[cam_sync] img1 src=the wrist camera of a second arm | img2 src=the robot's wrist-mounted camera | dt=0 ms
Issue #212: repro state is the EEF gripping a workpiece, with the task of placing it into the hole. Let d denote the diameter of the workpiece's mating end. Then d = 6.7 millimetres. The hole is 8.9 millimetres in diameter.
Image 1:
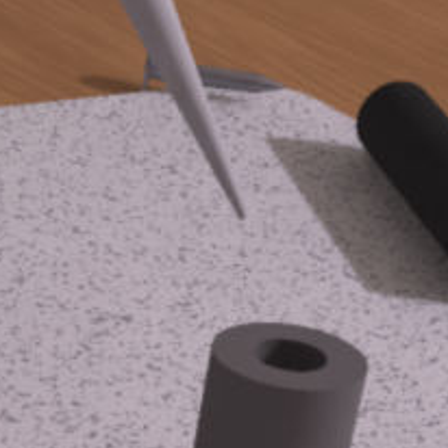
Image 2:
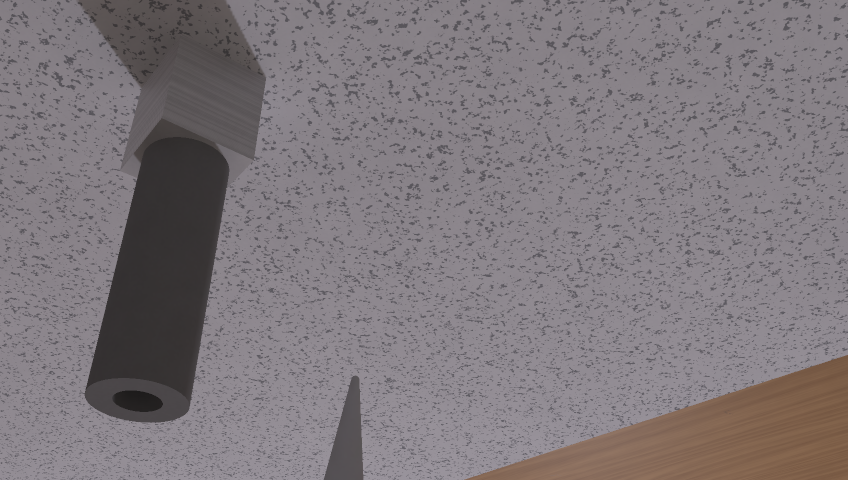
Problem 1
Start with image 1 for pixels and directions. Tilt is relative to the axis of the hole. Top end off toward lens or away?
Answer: away
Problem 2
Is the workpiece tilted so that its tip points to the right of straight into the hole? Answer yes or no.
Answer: yes
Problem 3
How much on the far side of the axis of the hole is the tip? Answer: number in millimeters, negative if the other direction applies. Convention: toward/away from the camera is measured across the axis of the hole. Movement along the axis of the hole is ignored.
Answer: 40.4
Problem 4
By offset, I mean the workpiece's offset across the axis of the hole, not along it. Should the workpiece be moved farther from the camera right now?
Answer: No
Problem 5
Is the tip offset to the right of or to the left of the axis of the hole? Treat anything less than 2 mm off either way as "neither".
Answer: Left
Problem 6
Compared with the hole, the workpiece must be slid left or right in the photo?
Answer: Right
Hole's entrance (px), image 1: (289, 355)
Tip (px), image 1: (244, 217)
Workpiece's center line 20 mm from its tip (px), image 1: (182, 79)
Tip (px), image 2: (355, 379)
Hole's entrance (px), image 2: (137, 401)
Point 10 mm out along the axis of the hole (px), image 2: (126, 454)
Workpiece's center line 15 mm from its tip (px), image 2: (349, 427)
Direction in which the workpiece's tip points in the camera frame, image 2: [-0.01, -0.35, 0.94]
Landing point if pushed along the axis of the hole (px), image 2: (355, 376)
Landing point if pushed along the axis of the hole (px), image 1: (243, 221)
